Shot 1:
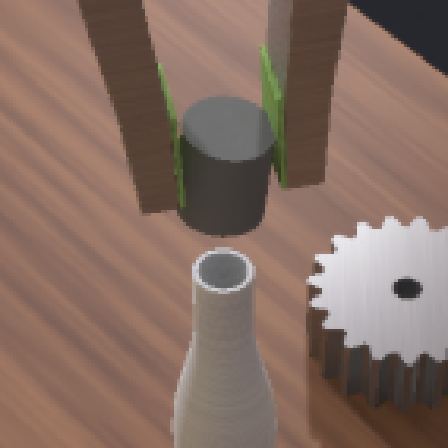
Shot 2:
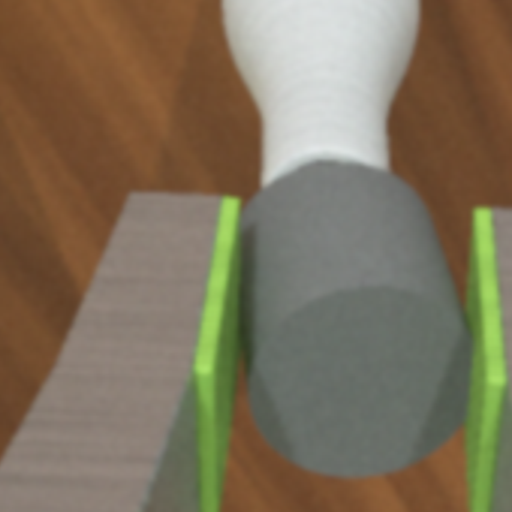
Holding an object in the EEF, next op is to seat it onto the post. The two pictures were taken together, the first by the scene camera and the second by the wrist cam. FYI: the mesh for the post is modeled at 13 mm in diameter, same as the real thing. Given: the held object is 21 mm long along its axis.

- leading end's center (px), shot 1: (219, 206)
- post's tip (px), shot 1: (223, 270)
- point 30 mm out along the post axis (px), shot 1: (222, 165)
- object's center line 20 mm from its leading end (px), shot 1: (228, 131)
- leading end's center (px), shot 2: (332, 251)
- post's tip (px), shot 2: (327, 207)
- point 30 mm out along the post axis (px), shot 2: (332, 385)
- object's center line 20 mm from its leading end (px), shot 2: (363, 379)
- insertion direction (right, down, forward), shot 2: [-0.07, -0.59, 0.80]
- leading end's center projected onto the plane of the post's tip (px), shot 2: (330, 171)
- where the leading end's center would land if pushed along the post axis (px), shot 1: (220, 256)
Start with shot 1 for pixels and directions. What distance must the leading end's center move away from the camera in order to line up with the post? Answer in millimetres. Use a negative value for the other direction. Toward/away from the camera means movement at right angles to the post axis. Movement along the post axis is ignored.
-4
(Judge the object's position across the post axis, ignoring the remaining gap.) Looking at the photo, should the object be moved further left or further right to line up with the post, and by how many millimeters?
Further right, 1 mm
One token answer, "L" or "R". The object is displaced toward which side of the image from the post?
L
